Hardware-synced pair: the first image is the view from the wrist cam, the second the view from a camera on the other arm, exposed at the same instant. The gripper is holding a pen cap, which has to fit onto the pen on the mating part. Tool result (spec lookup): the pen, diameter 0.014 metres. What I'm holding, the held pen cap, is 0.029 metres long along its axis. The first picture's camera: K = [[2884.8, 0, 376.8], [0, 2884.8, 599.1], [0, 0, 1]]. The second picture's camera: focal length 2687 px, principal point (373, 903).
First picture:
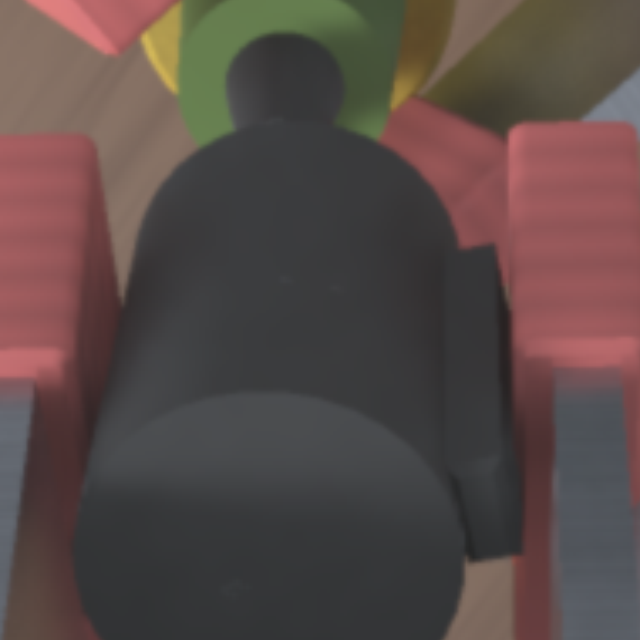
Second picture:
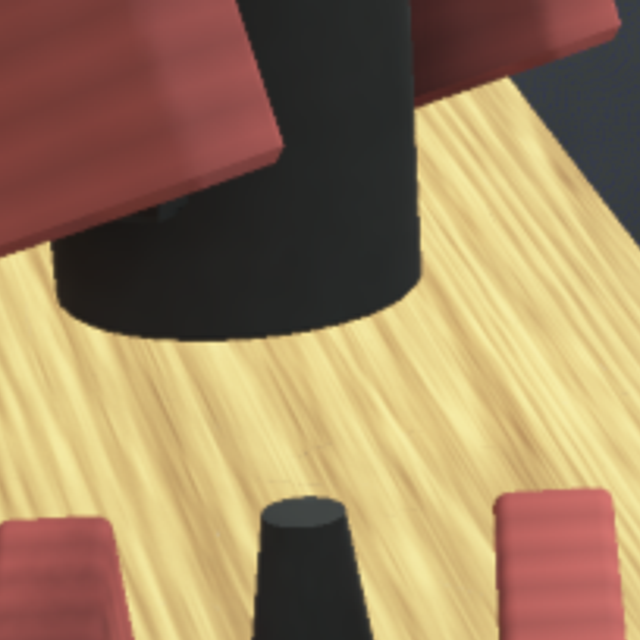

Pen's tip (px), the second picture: (303, 511)
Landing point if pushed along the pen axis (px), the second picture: (257, 515)
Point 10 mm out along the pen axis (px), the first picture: (269, 231)
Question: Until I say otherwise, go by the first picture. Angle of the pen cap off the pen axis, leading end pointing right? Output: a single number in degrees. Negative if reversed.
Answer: 0
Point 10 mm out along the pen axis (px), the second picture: (289, 312)
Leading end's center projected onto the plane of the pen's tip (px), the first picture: (305, 183)
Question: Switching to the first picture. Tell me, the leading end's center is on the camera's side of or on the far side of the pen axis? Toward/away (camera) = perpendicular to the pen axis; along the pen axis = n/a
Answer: Far side
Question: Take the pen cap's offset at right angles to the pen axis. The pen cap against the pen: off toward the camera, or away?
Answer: away
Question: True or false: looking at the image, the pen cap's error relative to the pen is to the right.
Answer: True
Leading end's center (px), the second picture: (239, 287)
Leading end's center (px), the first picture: (298, 271)
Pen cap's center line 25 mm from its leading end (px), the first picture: (273, 517)
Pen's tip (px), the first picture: (277, 155)
